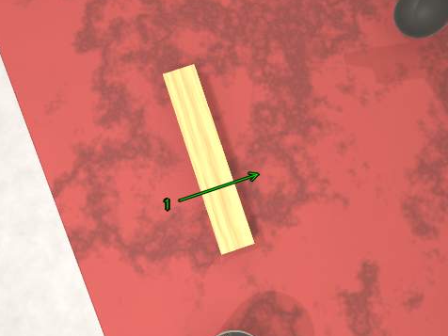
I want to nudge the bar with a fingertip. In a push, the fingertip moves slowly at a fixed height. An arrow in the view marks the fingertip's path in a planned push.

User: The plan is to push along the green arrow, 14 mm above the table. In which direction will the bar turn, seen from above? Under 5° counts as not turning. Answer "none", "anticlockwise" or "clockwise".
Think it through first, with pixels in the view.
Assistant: The push goes from [179, 200] to [257, 174].
In the view, it goes mostly right.
The center of mass is at [207, 157].
The push's line passes below the center of mass.
Pushing right, below the center of mass, turns it counterclockwise.
Answer: anticlockwise
